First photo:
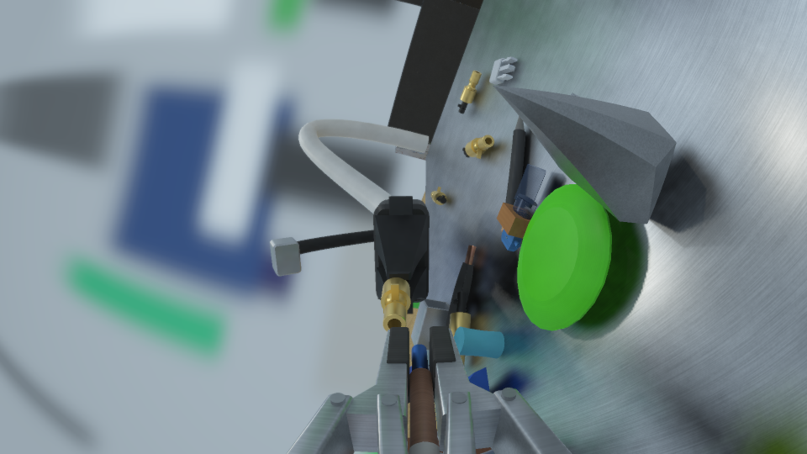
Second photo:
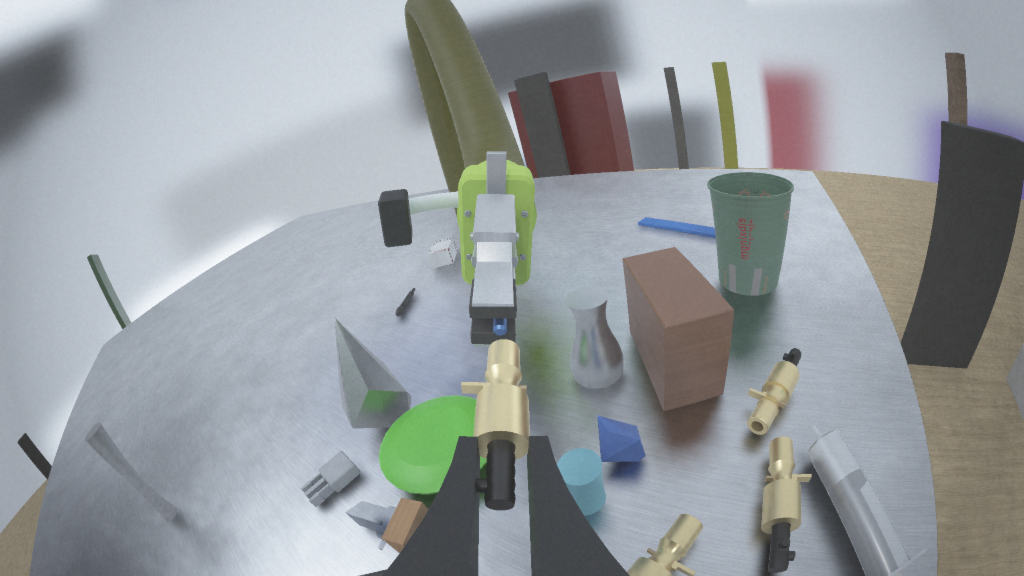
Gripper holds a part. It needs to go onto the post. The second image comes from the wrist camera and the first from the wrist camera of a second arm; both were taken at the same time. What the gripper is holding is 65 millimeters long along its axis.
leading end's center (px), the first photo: [394, 324]
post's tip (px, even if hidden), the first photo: [419, 348]
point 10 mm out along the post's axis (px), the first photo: [418, 337]
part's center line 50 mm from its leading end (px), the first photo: [396, 286]
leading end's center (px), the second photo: [504, 350]
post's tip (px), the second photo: [499, 332]
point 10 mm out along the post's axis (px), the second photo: [499, 346]
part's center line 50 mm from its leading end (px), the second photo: [500, 460]
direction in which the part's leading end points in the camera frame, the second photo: [0.00, -0.54, 0.84]
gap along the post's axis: 25.6 mm
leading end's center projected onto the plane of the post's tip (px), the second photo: [503, 311]
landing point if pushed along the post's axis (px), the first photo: [392, 351]
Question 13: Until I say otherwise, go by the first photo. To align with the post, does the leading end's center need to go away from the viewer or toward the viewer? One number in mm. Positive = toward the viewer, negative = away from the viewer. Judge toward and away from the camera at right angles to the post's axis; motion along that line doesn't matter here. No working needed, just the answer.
2.1
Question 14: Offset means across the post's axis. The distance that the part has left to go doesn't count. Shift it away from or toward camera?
Toward
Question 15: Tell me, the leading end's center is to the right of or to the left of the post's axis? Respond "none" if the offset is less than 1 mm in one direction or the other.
left
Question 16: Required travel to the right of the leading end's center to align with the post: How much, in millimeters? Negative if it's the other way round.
12.1
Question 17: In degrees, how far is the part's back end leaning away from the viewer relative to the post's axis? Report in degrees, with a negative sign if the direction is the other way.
-1
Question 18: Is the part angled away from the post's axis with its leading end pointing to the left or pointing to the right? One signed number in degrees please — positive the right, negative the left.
1
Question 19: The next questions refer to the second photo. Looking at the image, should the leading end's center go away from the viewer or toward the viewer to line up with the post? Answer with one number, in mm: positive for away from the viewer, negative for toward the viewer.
12.1
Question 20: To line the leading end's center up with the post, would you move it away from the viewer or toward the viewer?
away
